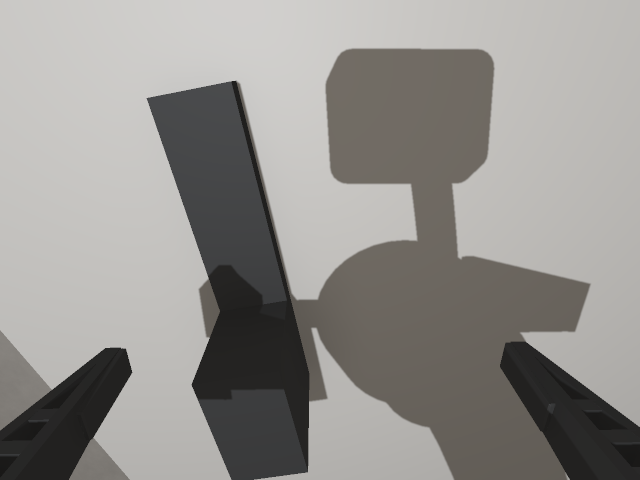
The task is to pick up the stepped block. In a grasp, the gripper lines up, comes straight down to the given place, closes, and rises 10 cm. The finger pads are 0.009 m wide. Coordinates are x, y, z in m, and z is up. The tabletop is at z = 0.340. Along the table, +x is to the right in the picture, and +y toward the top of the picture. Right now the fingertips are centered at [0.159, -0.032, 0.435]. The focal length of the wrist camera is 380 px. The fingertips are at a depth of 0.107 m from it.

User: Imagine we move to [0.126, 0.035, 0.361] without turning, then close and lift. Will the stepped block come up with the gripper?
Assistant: No.

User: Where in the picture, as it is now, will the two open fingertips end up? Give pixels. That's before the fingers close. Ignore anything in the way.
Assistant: [93, 92] and [365, 90]

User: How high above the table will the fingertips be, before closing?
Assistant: 0.021 m

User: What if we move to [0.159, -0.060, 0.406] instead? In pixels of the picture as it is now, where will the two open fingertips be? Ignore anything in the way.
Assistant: [178, 365] and [453, 361]

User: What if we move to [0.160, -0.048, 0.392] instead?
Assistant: [187, 318] and [448, 314]

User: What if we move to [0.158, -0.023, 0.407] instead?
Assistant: [157, 282] and [467, 278]

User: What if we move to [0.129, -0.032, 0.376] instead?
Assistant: [121, 263] and [369, 259]
